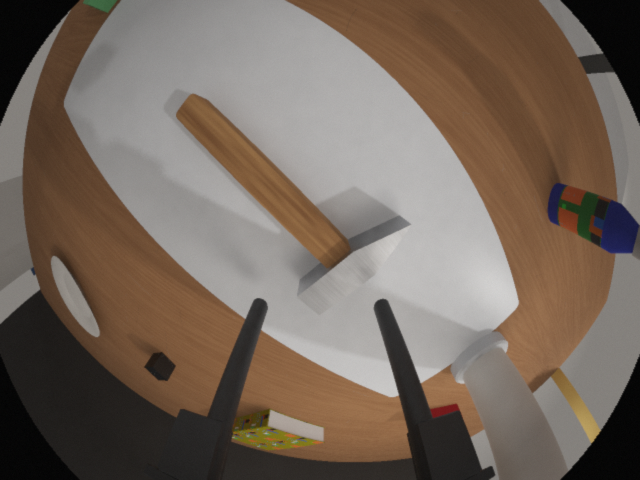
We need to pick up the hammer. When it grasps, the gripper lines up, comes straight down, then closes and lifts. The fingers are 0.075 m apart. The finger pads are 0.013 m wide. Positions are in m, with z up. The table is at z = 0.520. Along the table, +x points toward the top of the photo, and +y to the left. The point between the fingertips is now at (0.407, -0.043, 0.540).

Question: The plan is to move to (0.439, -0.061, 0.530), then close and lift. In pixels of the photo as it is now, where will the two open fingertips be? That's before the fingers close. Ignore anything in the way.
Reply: (292, 258) and (400, 258)

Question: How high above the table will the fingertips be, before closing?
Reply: 0.010 m

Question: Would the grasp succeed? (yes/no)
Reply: yes

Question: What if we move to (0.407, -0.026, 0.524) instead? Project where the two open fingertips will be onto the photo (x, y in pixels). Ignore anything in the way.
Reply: (252, 290) and (347, 292)

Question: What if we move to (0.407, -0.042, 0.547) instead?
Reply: (265, 310) and (374, 311)

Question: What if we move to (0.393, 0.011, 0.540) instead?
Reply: (208, 312) and (299, 320)
